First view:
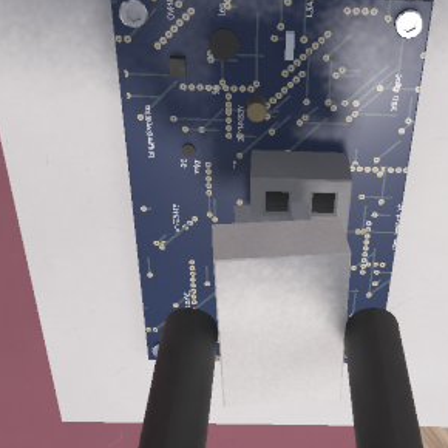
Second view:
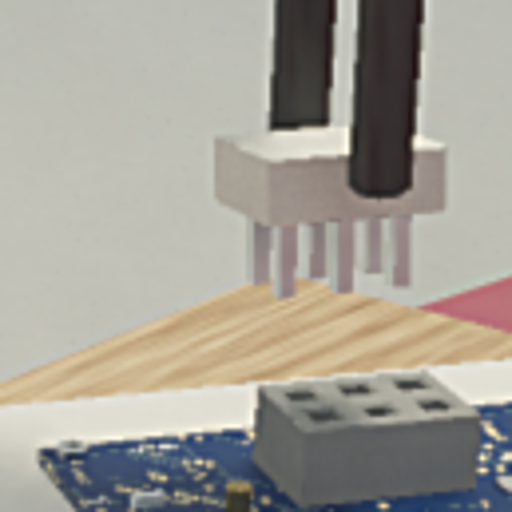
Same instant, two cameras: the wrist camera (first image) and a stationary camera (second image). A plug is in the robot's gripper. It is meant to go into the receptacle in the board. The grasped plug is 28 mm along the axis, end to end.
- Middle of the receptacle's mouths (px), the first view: (298, 243)
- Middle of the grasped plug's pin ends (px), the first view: (270, 257)
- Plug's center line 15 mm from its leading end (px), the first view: (276, 296)
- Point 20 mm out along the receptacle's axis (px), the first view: (300, 287)
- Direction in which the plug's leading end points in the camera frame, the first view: [-0.11, -0.61, 0.79]
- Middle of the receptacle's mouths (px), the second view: (368, 398)
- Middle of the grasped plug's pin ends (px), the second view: (327, 284)
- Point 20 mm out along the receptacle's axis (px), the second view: (374, 303)
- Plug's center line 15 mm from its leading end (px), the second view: (329, 207)
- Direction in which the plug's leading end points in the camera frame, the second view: [-0.01, 0.97, 0.22]
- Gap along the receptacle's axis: 27.7 mm
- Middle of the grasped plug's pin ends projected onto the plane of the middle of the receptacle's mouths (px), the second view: (319, 418)
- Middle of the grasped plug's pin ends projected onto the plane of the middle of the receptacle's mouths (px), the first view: (271, 197)
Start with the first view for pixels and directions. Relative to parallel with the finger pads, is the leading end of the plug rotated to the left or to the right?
Left
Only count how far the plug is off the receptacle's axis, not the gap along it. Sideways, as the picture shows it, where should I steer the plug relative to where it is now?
Further right
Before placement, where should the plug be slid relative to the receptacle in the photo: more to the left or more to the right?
It should be slid more to the right.
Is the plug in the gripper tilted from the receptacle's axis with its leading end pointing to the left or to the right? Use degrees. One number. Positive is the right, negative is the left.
-5
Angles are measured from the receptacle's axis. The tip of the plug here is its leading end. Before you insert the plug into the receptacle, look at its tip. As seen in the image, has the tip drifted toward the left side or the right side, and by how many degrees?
The left side, 5 degrees
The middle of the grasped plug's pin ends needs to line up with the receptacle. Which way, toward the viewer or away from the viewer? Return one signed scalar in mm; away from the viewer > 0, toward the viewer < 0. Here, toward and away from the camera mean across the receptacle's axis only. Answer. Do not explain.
14.1
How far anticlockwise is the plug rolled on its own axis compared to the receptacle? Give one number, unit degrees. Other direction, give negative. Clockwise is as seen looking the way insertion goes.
2
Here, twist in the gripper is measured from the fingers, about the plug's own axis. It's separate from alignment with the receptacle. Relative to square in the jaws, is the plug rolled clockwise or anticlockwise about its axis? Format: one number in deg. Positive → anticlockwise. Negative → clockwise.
0
